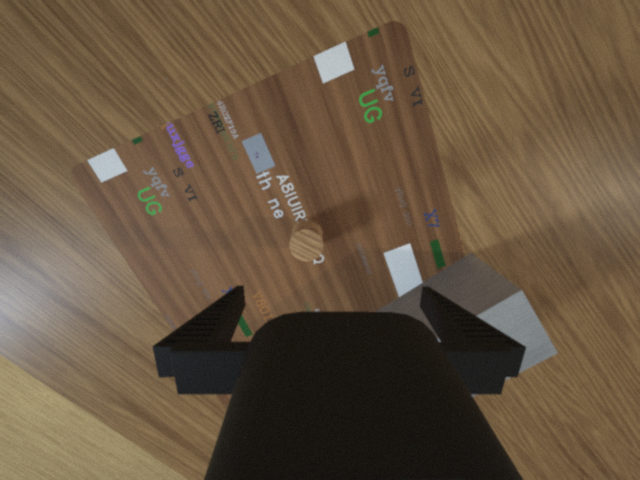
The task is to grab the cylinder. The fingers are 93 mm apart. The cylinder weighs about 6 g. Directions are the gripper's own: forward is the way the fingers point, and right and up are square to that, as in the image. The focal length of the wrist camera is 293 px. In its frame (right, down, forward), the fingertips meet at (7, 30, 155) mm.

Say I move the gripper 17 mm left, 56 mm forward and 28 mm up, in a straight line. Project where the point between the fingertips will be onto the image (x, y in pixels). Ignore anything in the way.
(305, 218)

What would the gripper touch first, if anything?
Nothing
